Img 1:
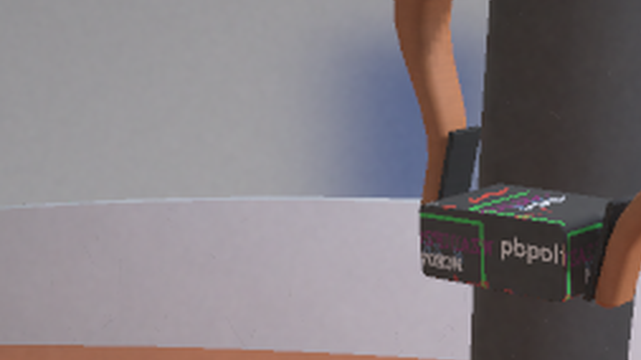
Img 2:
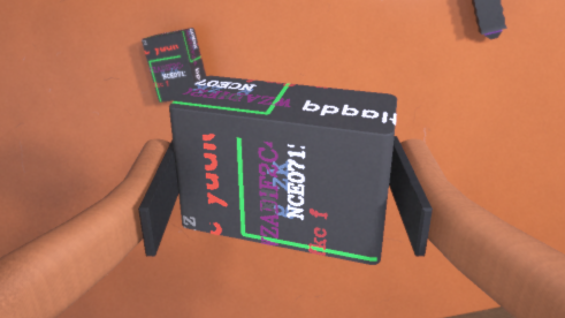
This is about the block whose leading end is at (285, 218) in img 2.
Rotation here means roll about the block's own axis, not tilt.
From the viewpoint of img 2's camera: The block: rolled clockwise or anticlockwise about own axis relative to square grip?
clockwise

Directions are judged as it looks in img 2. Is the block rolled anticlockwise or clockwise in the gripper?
clockwise
